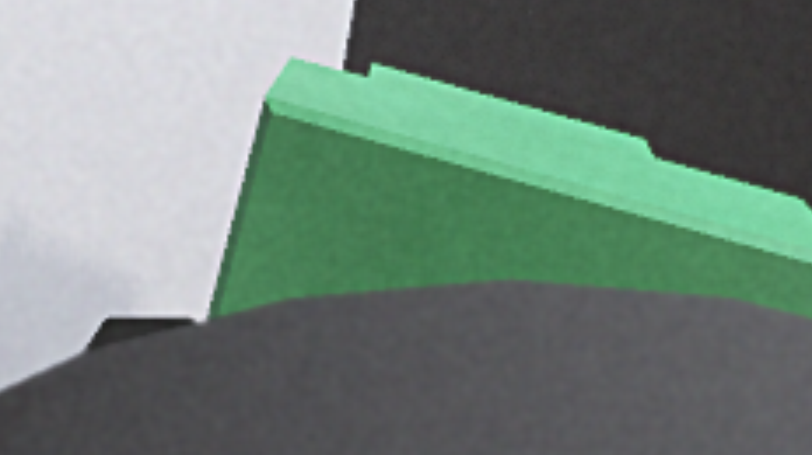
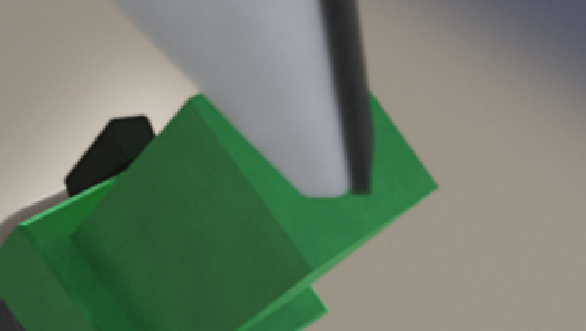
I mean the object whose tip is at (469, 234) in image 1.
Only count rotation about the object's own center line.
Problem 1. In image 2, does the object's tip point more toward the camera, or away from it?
Toward
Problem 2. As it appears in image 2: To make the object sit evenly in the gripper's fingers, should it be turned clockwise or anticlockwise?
Clockwise
